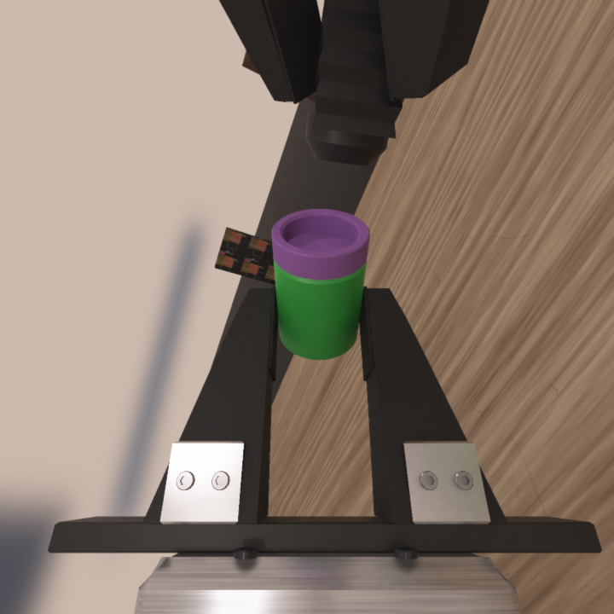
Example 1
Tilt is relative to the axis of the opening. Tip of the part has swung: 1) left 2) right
1

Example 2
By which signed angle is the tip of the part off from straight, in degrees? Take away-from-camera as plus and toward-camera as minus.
-13°

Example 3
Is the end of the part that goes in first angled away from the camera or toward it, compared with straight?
toward

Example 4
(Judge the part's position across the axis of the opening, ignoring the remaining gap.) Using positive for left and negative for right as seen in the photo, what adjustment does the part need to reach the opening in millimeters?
+5 mm

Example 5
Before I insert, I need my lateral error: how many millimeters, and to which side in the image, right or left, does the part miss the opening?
5 mm, right

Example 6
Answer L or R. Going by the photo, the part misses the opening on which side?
R
